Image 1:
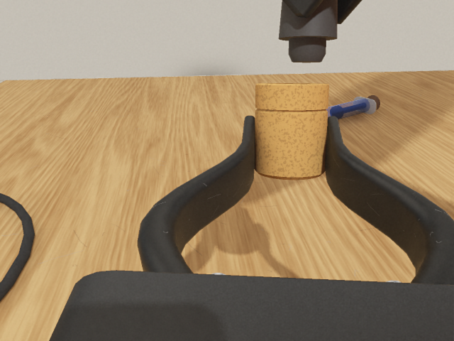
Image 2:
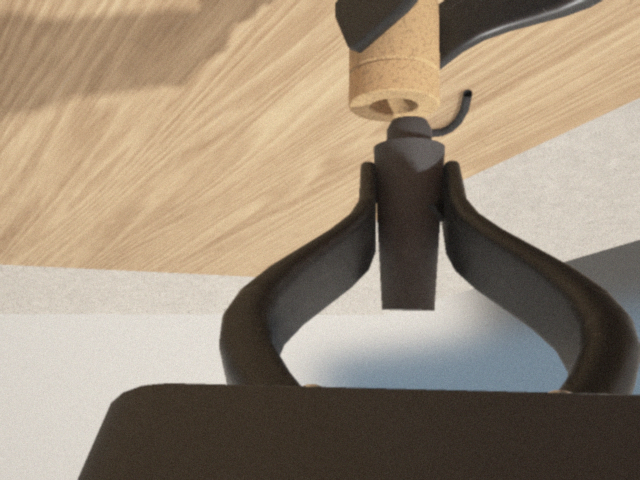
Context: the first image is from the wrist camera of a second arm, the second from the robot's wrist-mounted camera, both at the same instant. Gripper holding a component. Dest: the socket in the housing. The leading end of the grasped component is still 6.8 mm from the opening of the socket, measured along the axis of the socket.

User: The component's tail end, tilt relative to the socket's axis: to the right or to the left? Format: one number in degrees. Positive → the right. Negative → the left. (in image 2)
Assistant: -0.6

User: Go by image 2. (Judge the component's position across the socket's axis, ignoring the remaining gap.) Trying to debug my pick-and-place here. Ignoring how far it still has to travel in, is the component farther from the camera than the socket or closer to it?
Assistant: Closer

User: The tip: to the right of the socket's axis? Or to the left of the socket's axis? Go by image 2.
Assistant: Right
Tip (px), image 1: x=306, y=62
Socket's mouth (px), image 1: x=292, y=83
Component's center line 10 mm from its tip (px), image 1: x=307, y=29
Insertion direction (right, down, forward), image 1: [0.00, 0.98, 0.21]
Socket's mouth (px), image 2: x=393, y=107
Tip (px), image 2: x=409, y=121
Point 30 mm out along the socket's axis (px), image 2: x=394, y=214
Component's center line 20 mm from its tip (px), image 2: x=408, y=197
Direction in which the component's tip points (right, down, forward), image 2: [0.03, -0.99, 0.14]
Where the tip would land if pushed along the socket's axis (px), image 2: x=409, y=96
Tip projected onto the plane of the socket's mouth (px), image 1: x=305, y=83

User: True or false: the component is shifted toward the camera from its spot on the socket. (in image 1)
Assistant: True

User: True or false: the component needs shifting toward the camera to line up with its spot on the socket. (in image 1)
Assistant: False
